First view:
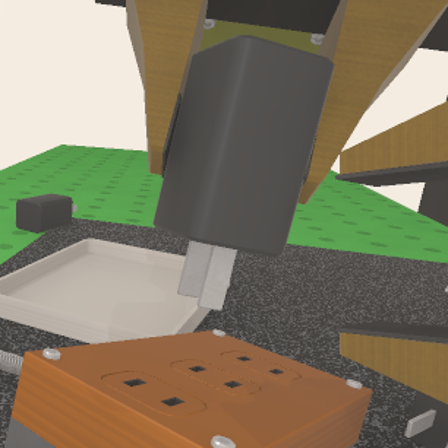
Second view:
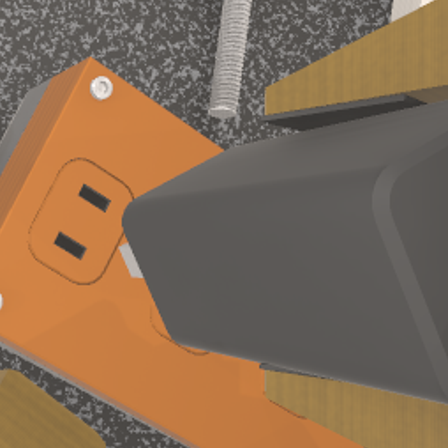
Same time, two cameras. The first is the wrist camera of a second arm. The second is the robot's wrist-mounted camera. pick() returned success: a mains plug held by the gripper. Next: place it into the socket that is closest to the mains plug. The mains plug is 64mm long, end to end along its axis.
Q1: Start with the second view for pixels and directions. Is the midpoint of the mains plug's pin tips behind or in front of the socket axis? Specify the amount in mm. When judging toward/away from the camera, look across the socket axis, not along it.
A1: 0.5 mm behind
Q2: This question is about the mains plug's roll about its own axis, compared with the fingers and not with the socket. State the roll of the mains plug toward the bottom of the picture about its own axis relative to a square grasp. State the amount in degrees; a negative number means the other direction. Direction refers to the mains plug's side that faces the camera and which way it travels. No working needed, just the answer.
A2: 26.2
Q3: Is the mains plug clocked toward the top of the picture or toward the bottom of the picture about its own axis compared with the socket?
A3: up
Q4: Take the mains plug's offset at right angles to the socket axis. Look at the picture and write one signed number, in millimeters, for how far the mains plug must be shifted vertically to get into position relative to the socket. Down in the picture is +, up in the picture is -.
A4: -5.6 mm
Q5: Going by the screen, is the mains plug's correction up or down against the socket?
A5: The correction is up on the screen.
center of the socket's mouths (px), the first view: (153, 391)
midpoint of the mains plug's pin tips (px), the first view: (198, 302)
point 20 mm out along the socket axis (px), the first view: (170, 322)
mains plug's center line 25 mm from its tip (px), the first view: (221, 210)
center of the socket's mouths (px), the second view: (82, 221)
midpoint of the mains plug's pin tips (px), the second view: (153, 245)
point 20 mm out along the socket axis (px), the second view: (130, 218)
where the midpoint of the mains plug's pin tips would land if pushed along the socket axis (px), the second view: (85, 245)
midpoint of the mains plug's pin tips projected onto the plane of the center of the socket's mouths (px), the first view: (173, 396)
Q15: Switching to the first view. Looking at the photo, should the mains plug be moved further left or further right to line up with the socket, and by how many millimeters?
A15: Further left, 5.5 mm
